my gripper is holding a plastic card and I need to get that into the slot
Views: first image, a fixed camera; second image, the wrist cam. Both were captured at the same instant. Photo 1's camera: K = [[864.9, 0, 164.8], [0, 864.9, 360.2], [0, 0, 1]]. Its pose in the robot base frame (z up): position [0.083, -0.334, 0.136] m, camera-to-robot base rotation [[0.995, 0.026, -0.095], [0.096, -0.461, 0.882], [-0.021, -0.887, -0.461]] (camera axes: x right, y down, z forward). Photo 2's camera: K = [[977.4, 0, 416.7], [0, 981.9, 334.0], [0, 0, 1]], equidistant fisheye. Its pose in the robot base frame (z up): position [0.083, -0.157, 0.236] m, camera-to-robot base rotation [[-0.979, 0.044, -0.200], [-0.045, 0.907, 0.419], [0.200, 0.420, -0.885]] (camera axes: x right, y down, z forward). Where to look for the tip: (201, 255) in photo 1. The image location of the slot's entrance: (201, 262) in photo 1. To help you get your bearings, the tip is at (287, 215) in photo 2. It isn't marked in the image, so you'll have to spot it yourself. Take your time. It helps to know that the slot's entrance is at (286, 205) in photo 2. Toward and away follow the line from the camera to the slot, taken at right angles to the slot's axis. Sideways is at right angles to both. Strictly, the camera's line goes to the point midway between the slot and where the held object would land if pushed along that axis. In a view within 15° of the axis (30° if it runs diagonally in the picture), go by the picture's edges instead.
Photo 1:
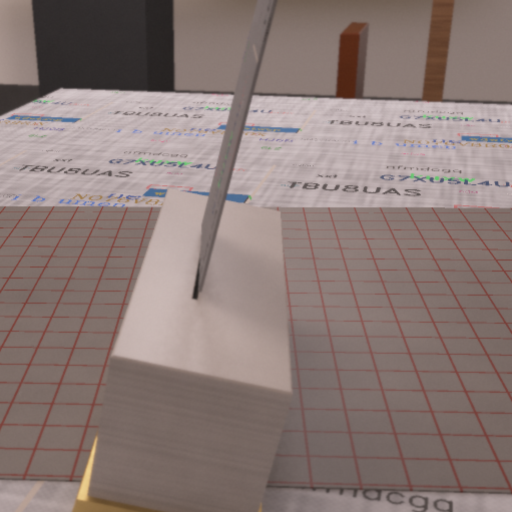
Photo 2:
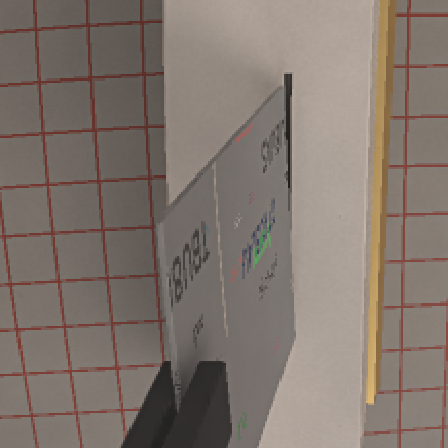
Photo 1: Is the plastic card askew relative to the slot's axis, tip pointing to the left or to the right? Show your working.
Tip at (201, 255)
50 mm back along its center line: (245, 84)
If it were straight, that would be at (238, 82)
The difference has a component of 6.6 px to the right
At about 3.75 px/mm, that's 6.6 / 3.75 = 1.8 mm
Its tail end leans asin(1.8 / 50) = 2° that way, so its tip points to the left
Final answer: Left
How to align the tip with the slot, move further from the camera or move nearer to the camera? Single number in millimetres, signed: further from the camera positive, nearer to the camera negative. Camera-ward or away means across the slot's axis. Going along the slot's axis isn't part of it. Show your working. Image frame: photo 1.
Photo 1: tip at (201, 255), slot at (201, 262)
Photo 2: tip at (287, 215), slot at (286, 205)
Let g be the gap along the axis, d the offset away from photo 1's camera, and s the offset to the right in photo 1
s ≈ -0.4 mm
In photo 1 it looks 1.9 mm out along the axis: 0.93 g + 0.36 d = 1.9
In photo 2 it looks 1.9 mm out along the axis: 0.32 g + 0.89 d + 0.34 s = 1.9
Solving: g = 1.3 mm, d = 1.8 mm
Final answer: -1.8
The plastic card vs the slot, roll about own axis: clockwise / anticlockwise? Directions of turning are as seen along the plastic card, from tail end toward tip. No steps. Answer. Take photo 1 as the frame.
Anticlockwise
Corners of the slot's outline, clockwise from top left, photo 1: (204, 231), (208, 232), (198, 298), (192, 297)
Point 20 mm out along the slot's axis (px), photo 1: (215, 196)
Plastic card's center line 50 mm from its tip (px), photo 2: (237, 313)
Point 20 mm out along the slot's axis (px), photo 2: (273, 237)
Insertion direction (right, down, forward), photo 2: [0.00, -0.42, 0.91]
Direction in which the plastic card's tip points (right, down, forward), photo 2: [0.03, -0.42, 0.91]
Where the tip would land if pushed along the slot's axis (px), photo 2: (288, 213)
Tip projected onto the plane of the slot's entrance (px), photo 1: (200, 259)
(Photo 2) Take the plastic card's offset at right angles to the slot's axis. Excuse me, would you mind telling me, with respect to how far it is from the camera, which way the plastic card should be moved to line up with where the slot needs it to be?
Nearer the camera
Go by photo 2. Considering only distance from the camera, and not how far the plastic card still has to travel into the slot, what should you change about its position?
Move it closer to the camera
